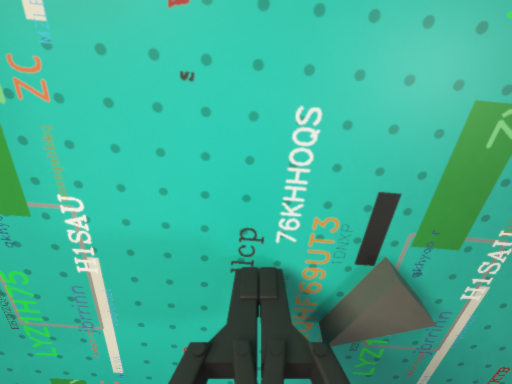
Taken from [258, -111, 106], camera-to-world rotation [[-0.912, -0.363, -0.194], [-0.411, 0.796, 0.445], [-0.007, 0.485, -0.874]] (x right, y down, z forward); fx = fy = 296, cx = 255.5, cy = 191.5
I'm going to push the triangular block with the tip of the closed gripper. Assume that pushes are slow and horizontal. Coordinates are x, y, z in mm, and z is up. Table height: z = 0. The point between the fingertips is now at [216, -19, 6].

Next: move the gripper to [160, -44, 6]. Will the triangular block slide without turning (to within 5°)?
No

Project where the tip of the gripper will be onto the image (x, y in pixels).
[392, 279]

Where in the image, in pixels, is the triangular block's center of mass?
[379, 306]

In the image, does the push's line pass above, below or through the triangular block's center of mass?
Above it

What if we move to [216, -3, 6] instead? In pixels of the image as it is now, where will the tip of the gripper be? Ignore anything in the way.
[244, 300]
